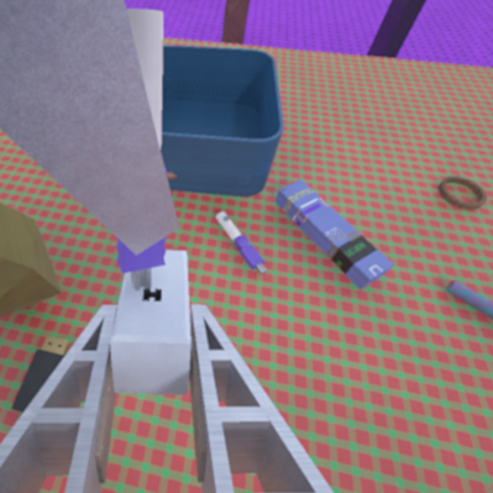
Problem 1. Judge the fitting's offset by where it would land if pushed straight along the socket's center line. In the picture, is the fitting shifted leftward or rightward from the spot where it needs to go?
It's shifted leftward.
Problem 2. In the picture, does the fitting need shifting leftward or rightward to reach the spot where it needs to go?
It needs shifting rightward.
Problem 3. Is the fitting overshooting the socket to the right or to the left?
left
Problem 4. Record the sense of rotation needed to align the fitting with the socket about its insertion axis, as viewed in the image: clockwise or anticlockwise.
clockwise
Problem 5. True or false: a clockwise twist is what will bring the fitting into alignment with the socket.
True
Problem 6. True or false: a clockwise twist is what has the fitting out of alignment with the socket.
False
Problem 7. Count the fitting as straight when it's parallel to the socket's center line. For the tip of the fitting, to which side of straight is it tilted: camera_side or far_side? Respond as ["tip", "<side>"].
["tip", "camera_side"]
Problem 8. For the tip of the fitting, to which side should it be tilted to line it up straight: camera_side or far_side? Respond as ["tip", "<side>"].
["tip", "far_side"]
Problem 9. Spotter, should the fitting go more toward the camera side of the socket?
Yes
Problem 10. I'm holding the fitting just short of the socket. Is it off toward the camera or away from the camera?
It's off away from the camera.
